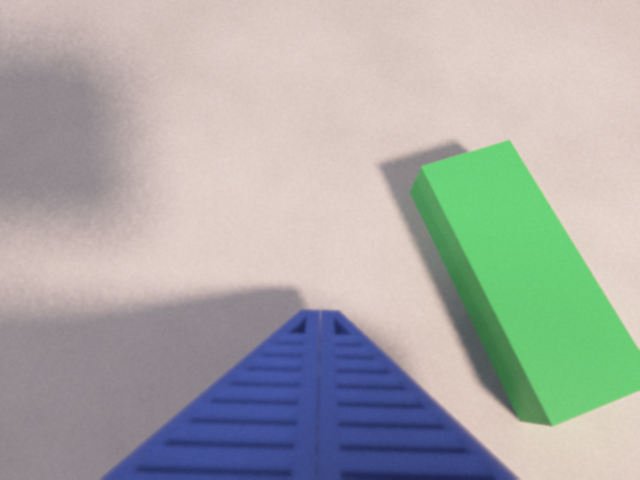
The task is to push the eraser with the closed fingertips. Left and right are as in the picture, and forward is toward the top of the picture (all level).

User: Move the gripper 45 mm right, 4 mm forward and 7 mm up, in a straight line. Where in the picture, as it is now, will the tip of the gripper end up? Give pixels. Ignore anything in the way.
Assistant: (548, 319)

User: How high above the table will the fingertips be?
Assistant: 13 mm

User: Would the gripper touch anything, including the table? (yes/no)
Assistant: yes

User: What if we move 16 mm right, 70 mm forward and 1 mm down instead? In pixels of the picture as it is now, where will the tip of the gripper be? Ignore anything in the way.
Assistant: (377, 82)
